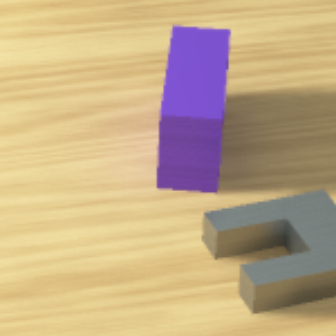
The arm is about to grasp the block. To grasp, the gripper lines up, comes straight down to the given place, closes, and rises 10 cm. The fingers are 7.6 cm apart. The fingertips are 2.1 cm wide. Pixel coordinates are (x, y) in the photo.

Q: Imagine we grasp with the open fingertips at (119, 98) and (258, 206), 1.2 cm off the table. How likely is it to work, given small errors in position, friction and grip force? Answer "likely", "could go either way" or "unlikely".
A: could go either way
